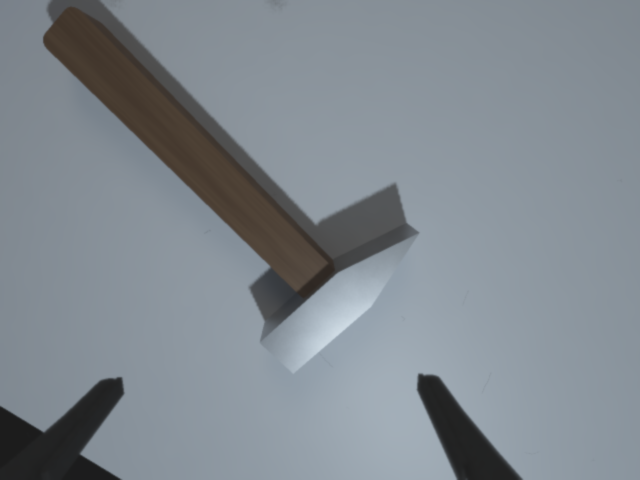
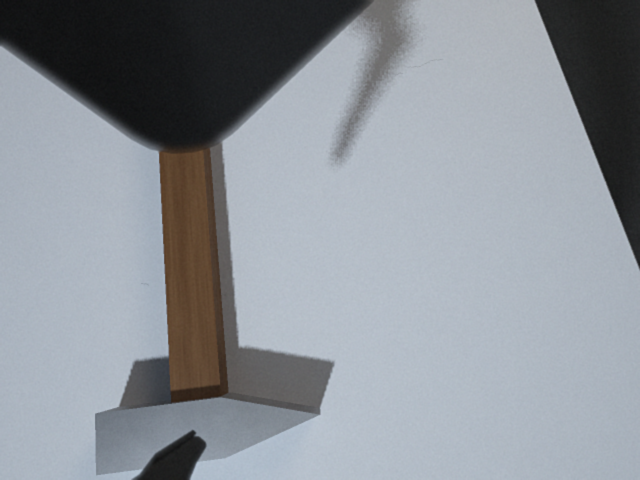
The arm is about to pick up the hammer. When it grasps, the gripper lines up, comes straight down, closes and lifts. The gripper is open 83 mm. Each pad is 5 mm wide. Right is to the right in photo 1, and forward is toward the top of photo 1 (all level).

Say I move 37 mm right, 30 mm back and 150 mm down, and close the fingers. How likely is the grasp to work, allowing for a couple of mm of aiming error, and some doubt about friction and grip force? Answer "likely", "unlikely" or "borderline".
borderline

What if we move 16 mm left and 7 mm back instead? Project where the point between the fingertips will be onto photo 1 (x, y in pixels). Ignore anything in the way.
(216, 404)

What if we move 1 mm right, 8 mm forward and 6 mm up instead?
(272, 369)
